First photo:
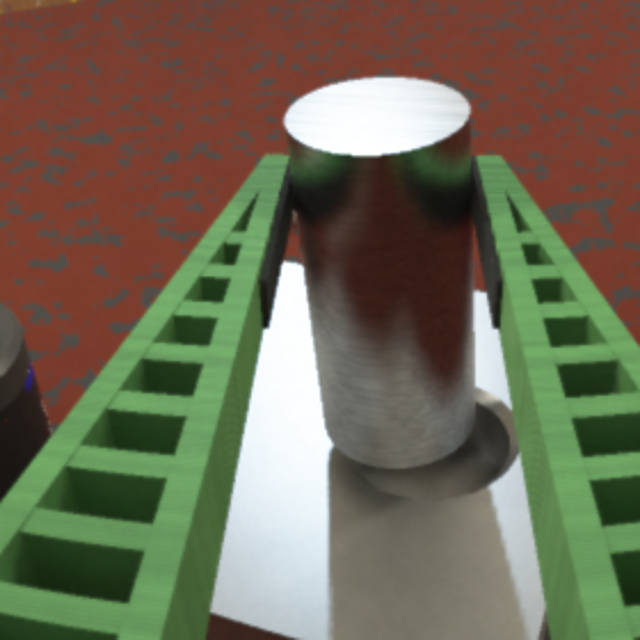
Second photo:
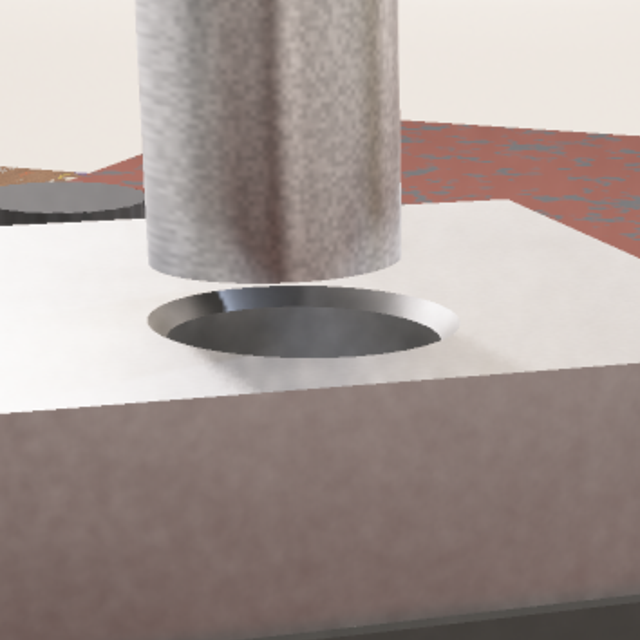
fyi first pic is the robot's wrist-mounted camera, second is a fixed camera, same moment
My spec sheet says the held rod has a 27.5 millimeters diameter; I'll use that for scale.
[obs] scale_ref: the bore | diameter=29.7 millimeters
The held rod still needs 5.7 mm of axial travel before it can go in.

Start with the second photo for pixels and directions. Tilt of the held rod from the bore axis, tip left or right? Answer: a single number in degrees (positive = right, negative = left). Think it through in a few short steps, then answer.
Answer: Tip at (274, 258)
20 mm back along its center line: (268, 67)
If it were straight, that would be at (275, 68)
The difference has a component of 6.3 px left
At about 9.53 px/mm, that's 6.3 / 9.53 = 0.7 mm
Its top leans asin(0.7 / 20) = 2° that way, so its tip points right
Final answer: +2

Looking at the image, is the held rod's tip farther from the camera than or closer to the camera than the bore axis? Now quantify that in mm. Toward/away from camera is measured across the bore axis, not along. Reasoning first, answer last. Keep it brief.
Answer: The second photo: tip at (274, 258), bore at (303, 319)
The first photo: tip at (399, 414), bore at (429, 435)
Let g be the gap along the axis, d the offset away from the second photo's camera, and s the offset to the right in the second photo
s ≈ -3.1 mm
In the second photo it looks 6.5 mm out along the axis: 0.97 g + 0.23 d = 6.5
In the first photo it looks -5.5 mm across the axis (right is positive): -0.83 d + 0.56 s = -5.5
Solving: g = 5.6 mm, d = 4.5 mm
Final answer: 4.5 mm farther

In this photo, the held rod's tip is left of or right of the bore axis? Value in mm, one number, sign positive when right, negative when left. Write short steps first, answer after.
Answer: Tip at (274, 258), bore at (303, 319)
Gap along the axis ≈ 5.7 mm
Pushed straight in, it lands at (274, 309)
Its miss has a component of 29.1 px left
Scale that way ≈ 9.24 px/mm
Offset = 29.1 / 9.24 = 3.1 mm
Final answer: -3.1
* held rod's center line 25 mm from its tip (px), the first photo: (391, 309)
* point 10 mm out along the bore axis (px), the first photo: (429, 397)
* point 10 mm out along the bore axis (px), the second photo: (304, 226)
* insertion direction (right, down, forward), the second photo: [-0.01, 0.92, 0.38]
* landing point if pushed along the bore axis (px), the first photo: (400, 436)
